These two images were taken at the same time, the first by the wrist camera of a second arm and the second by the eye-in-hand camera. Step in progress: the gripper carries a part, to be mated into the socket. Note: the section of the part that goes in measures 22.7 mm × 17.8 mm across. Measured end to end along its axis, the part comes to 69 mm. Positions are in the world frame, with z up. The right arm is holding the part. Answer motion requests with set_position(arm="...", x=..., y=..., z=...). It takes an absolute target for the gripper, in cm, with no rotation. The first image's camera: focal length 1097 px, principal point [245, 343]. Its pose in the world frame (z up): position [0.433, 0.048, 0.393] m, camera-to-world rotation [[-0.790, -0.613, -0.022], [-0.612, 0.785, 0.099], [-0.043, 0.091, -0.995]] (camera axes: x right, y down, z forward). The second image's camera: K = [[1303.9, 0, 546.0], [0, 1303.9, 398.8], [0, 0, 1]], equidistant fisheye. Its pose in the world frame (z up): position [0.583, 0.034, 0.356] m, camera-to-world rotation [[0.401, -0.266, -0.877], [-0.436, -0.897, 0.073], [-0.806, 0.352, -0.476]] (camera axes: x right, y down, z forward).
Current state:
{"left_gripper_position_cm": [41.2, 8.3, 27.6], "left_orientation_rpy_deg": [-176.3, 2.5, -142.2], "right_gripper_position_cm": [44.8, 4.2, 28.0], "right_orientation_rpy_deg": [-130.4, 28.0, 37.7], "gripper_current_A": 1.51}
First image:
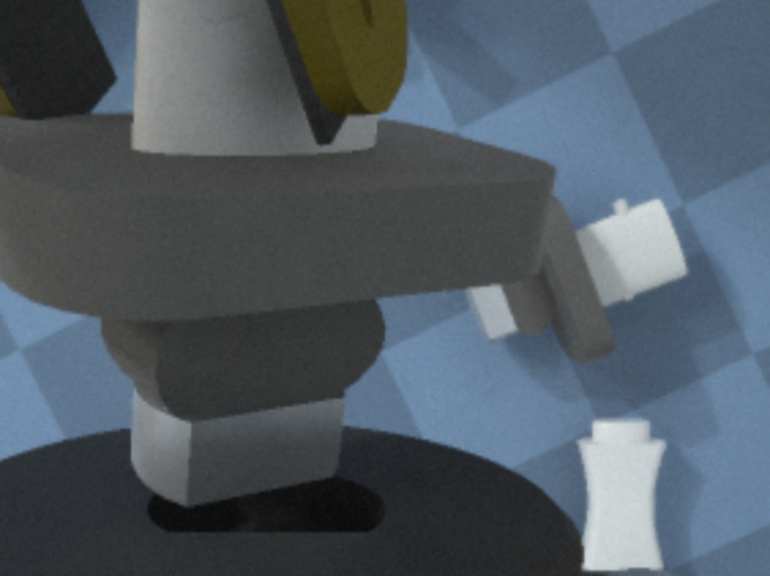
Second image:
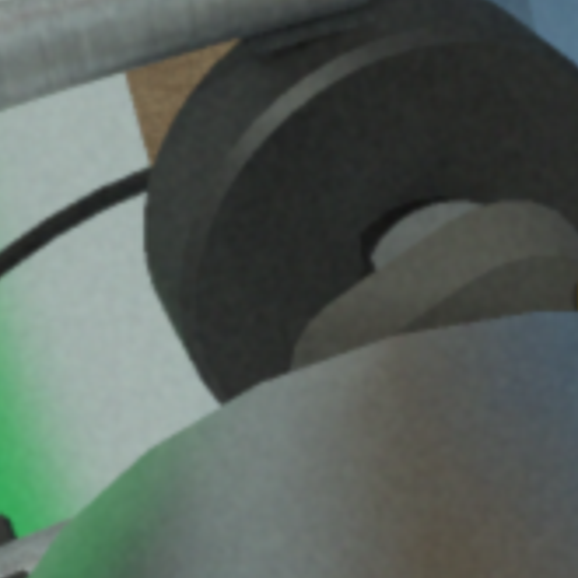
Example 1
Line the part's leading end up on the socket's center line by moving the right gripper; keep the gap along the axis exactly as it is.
set_position(arm="right", x=44.5, y=4.0, z=28.2)
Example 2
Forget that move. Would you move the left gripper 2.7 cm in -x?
set_position(arm="left", x=38.5, y=8.3, z=27.6)
